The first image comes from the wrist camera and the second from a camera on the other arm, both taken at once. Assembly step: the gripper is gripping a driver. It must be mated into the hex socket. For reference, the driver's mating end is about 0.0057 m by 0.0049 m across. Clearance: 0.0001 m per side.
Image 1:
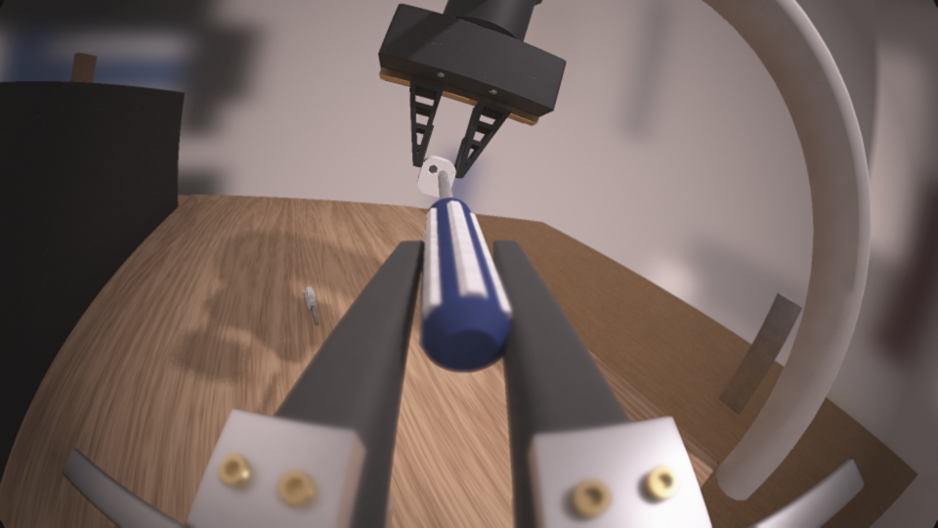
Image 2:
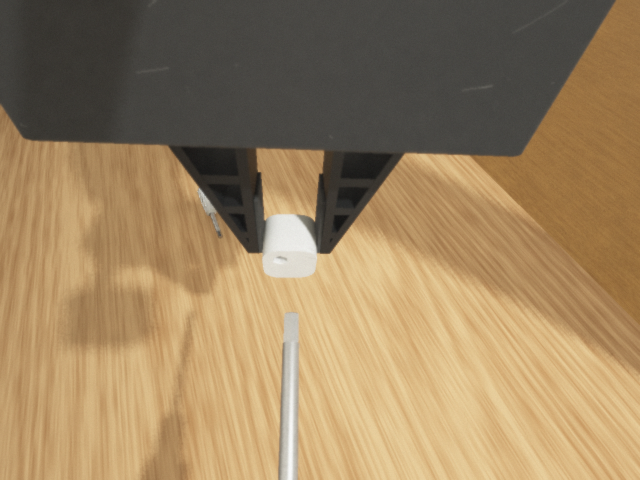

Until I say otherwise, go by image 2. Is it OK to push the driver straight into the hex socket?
No. Tilt the driver's tail end 3° nearer to the camera, pivoting on its tip. Shift the driver 4.5 mm to the left and 1.5 mm further from the camera. Then guide it straight in.
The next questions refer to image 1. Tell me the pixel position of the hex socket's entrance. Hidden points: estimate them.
(433, 169)
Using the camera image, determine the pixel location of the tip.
(442, 174)
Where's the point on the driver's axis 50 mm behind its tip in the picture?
(446, 198)
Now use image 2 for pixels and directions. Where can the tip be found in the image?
(291, 313)
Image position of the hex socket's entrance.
(280, 260)
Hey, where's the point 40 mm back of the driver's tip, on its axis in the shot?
(288, 450)
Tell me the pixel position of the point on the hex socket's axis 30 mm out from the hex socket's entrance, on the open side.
(278, 337)
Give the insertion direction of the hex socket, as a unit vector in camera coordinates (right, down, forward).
[-0.04, -0.84, 0.54]
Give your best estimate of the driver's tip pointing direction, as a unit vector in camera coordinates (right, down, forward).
[-0.02, -0.87, 0.50]
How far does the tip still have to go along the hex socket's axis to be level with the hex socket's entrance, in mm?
22.2 mm
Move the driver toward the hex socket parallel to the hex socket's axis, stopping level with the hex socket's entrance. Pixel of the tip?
(291, 258)
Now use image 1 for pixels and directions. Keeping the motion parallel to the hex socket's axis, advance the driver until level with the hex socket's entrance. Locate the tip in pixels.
(440, 169)
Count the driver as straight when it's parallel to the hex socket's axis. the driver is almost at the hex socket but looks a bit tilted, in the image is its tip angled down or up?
its tip is angled up.
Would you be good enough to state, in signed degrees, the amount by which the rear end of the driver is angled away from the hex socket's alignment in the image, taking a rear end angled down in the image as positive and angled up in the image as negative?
+2°
